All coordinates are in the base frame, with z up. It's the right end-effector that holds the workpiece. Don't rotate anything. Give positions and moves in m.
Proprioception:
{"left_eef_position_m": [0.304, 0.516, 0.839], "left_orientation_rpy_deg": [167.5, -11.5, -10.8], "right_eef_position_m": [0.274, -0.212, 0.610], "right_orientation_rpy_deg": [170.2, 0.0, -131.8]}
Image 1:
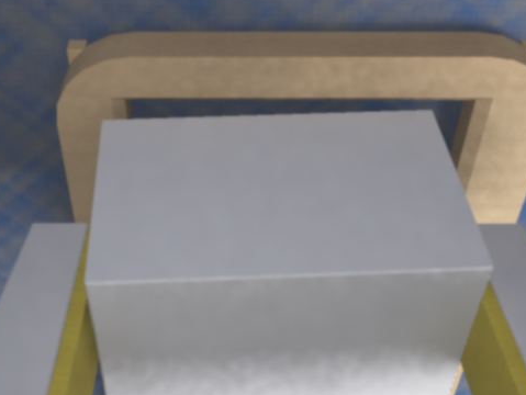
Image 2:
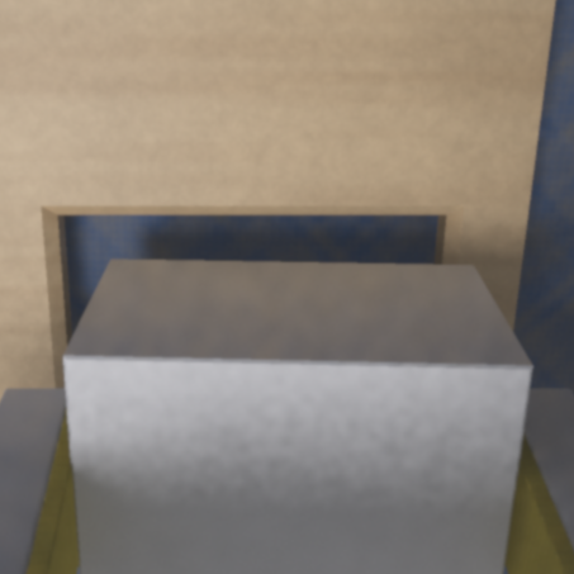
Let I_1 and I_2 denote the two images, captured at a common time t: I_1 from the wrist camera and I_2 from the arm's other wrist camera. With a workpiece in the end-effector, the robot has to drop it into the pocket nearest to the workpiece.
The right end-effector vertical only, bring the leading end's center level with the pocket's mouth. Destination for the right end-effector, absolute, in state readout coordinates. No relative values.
[0.274, -0.212, 0.607]
